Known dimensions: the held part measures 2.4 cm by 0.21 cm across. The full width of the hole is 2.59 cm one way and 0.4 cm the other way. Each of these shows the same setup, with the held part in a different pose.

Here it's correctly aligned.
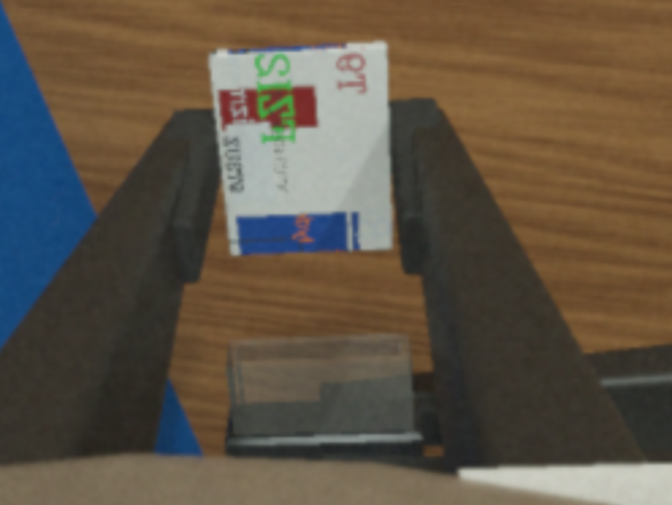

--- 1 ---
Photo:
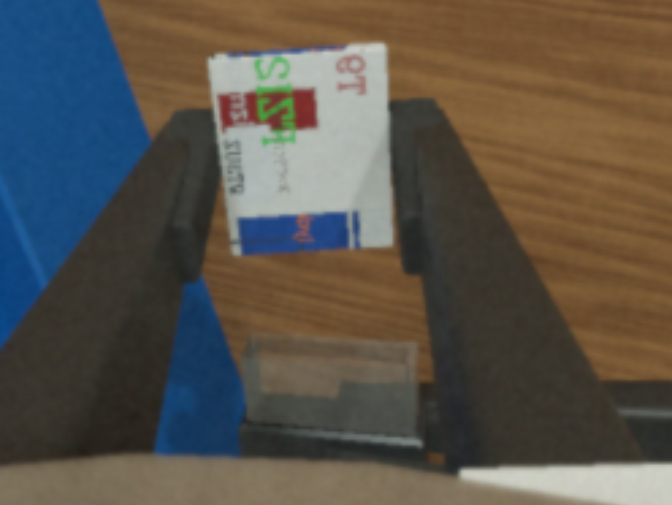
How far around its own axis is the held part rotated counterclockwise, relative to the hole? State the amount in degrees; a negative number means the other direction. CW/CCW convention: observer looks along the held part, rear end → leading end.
11

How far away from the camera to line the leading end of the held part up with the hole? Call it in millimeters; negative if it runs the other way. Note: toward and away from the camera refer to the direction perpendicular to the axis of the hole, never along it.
6
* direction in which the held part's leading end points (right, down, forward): [0.07, 0.88, 0.47]
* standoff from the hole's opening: 24 mm

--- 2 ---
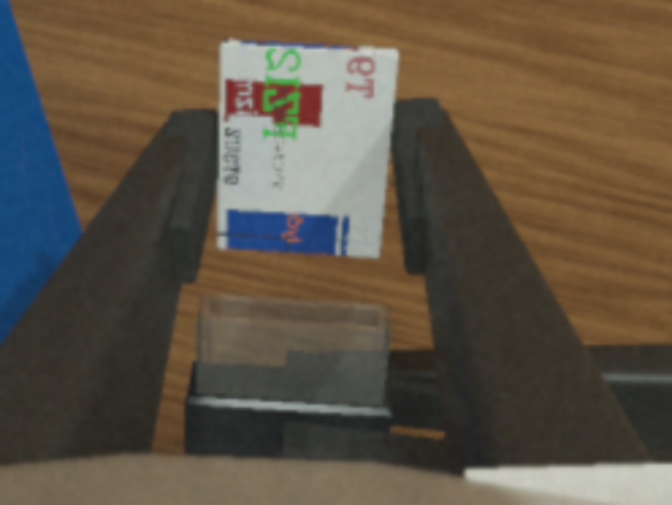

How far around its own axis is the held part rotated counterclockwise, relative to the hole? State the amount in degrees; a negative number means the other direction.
0

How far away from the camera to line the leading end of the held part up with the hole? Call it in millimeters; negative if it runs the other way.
-2
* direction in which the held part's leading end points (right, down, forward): [-0.05, 0.91, 0.41]
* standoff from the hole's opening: 10 mm

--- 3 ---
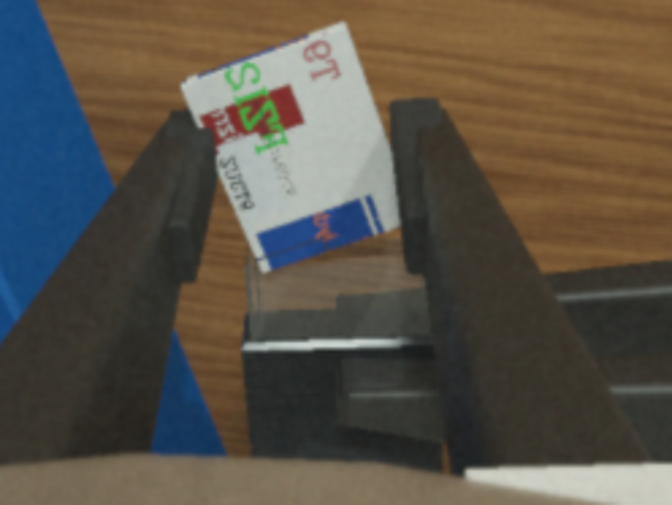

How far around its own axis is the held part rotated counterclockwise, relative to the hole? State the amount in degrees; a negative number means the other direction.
4

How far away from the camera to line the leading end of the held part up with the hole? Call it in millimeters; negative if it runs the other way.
4
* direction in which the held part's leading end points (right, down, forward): [0.34, 0.86, 0.39]
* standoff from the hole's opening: 4 mm

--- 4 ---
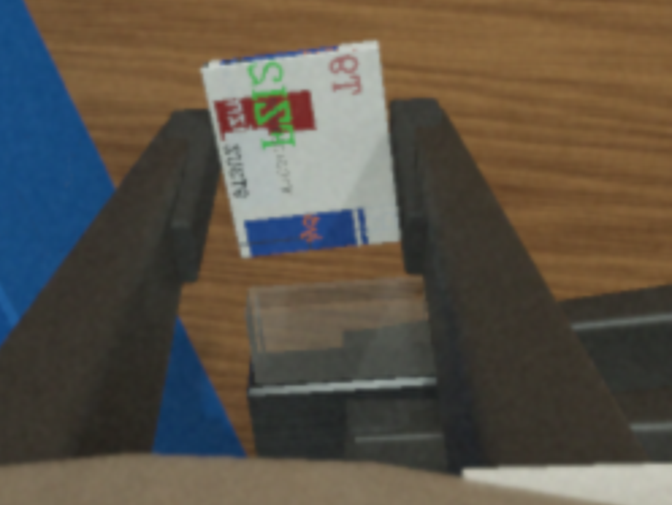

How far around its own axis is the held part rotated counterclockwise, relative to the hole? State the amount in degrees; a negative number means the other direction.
0

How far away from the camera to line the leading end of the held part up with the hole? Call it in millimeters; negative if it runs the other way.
-1
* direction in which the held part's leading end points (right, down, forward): [0.14, 0.86, 0.49]
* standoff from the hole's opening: 9 mm

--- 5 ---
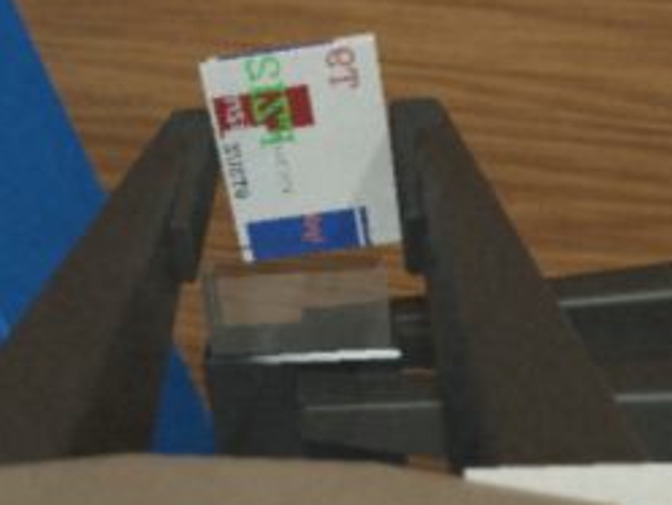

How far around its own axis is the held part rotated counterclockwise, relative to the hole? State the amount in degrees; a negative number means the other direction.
1

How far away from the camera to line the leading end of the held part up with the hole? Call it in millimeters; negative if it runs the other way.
6
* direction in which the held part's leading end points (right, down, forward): [0.17, 0.89, 0.42]
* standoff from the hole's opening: 6 mm
